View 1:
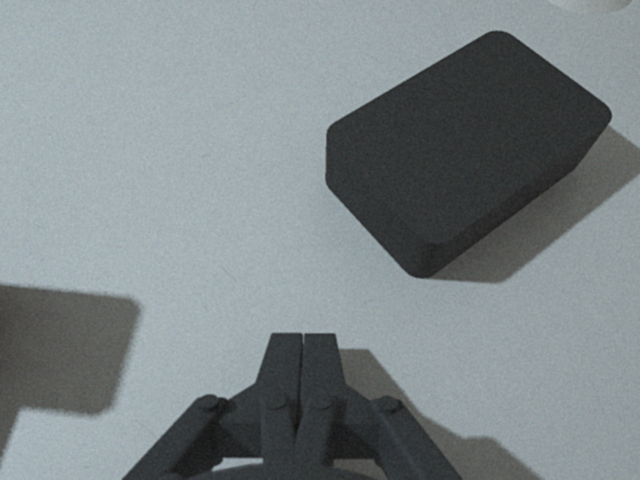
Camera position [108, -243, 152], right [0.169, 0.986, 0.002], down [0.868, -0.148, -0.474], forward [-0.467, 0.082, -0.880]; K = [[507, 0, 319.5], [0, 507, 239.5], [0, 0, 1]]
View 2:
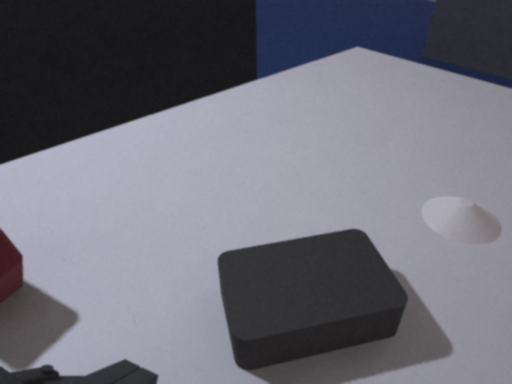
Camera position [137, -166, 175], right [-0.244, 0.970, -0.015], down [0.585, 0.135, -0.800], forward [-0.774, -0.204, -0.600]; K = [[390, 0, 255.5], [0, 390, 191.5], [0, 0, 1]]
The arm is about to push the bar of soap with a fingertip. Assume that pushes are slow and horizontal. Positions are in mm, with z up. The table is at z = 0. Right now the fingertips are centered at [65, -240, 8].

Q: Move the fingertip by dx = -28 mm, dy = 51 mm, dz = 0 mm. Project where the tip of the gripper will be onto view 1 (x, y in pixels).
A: [445, 238]

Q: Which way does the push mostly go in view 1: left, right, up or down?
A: right

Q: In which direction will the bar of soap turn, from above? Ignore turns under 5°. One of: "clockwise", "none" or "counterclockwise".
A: counterclockwise

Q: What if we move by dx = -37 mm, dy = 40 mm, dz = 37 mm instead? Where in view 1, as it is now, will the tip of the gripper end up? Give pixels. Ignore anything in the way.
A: [428, 149]
